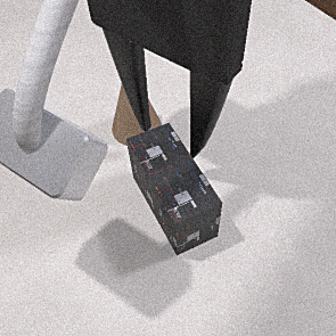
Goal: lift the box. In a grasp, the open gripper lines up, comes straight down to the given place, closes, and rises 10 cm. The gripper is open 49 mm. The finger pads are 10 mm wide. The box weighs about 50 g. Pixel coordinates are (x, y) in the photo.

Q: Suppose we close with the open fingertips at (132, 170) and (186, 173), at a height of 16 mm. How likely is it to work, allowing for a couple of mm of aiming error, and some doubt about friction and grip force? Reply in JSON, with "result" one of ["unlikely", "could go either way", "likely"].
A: {"result": "unlikely"}
